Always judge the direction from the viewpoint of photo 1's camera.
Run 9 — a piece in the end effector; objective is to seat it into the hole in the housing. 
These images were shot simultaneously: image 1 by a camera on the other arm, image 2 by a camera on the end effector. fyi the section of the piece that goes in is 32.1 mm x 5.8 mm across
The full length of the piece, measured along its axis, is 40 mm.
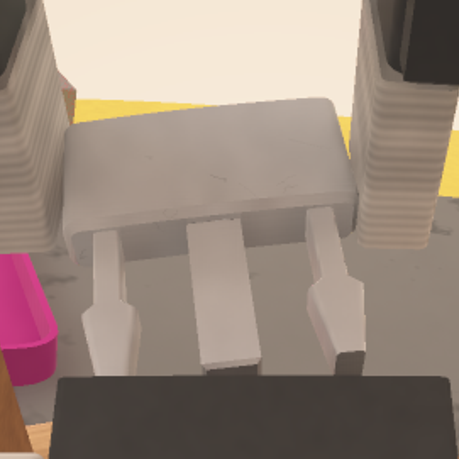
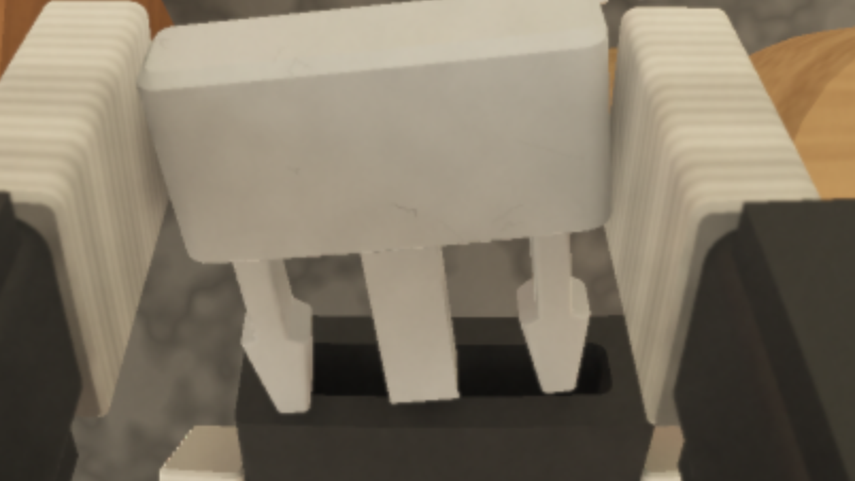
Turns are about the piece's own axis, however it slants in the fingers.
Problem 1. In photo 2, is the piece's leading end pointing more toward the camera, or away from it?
Away
